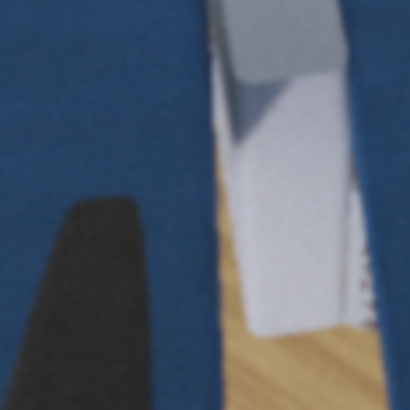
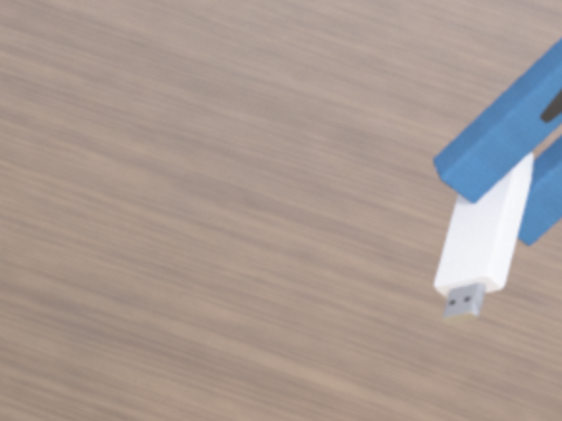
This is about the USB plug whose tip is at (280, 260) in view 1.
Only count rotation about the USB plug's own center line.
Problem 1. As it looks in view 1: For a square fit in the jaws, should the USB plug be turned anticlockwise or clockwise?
clockwise
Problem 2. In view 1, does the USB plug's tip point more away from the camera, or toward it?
away
